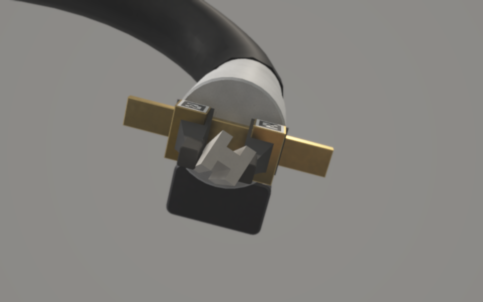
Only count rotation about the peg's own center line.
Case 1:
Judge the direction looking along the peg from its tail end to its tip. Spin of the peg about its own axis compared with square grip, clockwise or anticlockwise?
anticlockwise

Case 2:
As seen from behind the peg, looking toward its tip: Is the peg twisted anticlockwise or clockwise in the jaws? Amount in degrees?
18° anticlockwise
